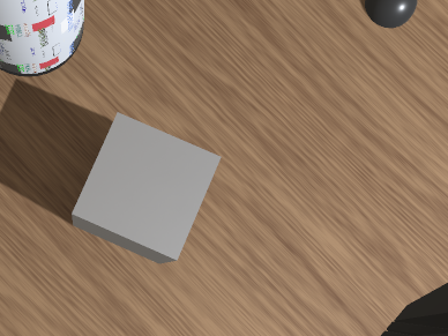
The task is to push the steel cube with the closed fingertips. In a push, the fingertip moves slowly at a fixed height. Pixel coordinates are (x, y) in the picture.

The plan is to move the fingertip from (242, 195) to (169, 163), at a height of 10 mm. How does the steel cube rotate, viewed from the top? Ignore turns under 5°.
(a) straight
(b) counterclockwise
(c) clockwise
b
